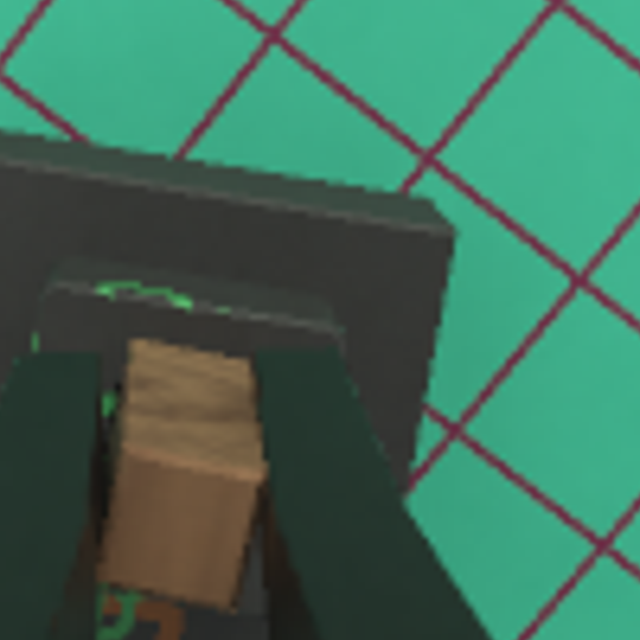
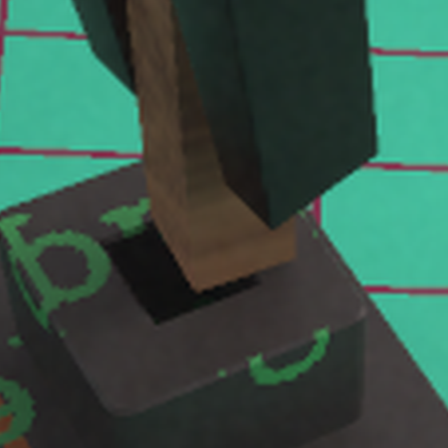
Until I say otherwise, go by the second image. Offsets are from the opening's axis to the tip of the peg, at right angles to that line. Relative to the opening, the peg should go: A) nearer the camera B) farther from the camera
A
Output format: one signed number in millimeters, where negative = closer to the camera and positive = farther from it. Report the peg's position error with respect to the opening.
1.6
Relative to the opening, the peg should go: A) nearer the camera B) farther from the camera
A
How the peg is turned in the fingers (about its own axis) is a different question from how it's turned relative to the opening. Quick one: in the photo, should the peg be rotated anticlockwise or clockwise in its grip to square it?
It should be rotated anticlockwise in its grip.
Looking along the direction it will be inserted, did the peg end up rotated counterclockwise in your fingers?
No
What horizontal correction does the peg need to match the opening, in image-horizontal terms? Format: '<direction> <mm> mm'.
left 3.6 mm
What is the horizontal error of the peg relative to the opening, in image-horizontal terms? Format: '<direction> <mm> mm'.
right 3.6 mm
